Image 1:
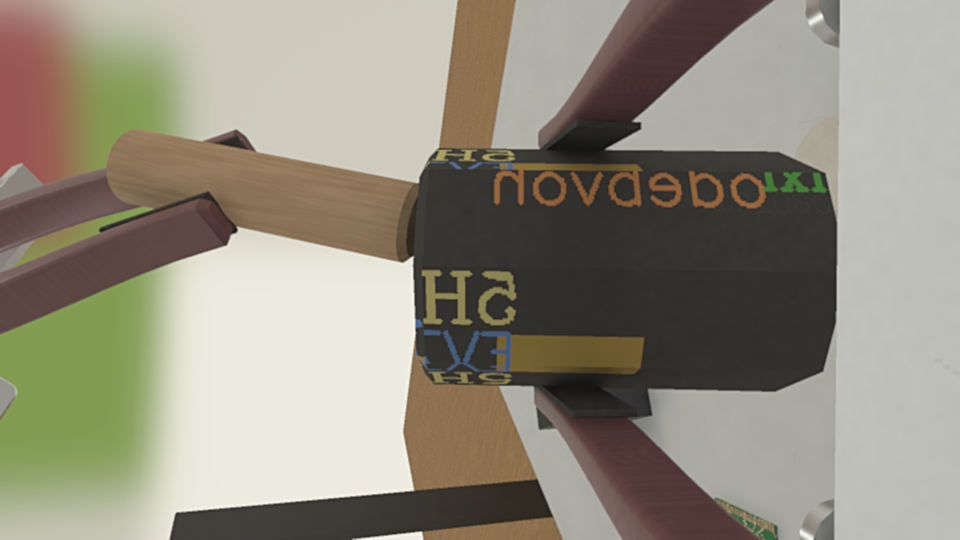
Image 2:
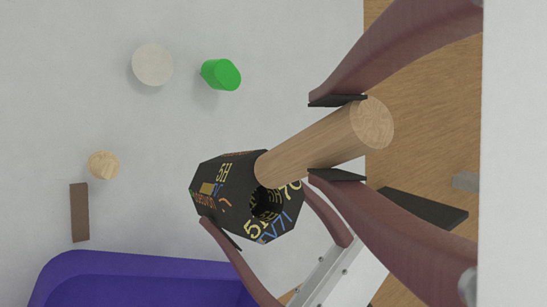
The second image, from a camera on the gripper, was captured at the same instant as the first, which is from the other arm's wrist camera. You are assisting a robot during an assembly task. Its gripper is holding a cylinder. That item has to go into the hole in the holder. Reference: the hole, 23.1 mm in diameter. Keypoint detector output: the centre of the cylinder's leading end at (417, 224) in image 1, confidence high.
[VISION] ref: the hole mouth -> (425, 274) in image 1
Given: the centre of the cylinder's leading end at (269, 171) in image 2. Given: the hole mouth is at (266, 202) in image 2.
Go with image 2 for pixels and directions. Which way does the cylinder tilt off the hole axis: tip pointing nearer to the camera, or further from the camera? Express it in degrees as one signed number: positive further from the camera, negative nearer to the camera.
-1

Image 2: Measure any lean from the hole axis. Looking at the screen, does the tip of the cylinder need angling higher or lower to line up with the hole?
Higher
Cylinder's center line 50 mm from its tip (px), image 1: (250, 190)
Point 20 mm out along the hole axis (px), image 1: (344, 272)
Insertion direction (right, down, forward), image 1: [1.00, 0.02, -0.03]
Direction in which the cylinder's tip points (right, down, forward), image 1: [0.96, 0.21, -0.17]
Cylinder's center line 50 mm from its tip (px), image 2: (316, 148)
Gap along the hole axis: 4.0 mm
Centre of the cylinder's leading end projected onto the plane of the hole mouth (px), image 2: (266, 171)
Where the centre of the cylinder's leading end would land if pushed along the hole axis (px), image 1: (432, 224)
